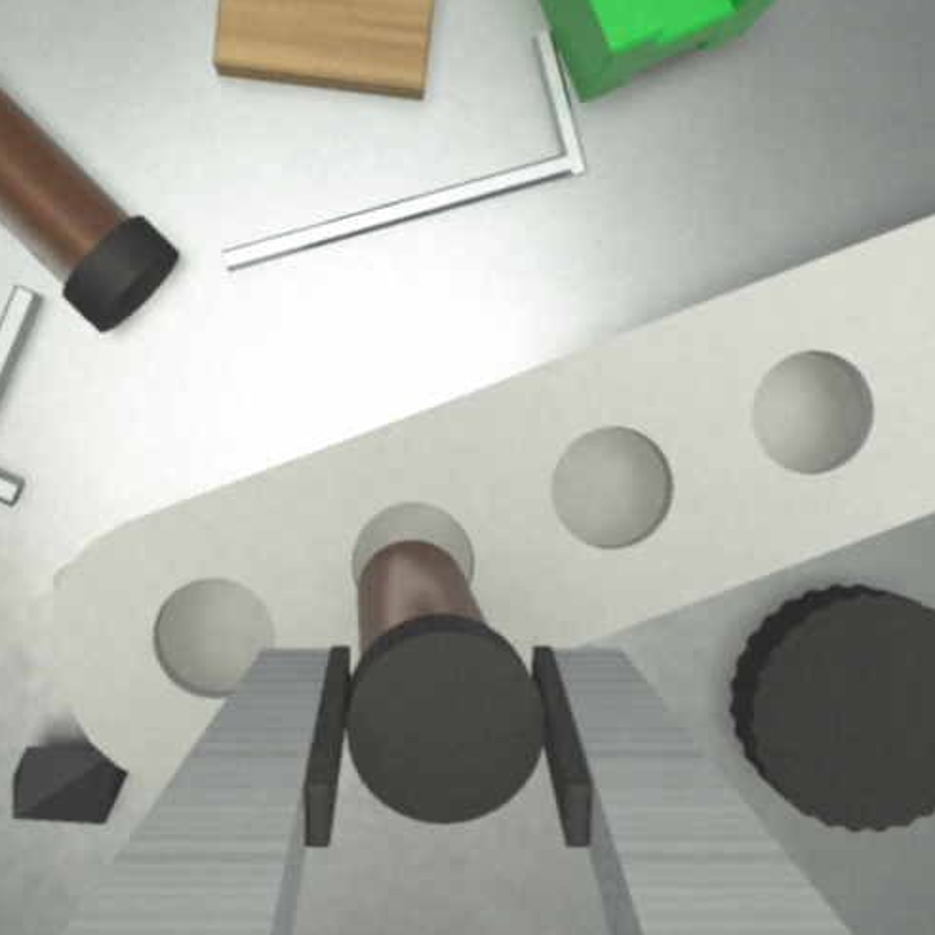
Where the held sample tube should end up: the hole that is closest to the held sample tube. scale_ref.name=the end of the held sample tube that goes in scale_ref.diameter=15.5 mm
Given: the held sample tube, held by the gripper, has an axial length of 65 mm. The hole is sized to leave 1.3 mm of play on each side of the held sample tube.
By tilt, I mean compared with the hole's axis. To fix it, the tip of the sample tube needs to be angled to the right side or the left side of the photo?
It needs to be angled to the right side.
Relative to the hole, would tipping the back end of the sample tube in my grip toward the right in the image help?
No
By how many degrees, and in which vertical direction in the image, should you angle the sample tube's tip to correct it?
4° down
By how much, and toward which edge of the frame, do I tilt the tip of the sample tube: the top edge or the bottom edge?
4° toward the bottom edge
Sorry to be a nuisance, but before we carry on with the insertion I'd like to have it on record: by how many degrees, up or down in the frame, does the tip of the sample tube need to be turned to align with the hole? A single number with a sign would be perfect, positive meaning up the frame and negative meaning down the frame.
-4°
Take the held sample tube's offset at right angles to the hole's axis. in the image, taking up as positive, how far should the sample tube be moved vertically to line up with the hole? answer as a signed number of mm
+3 mm
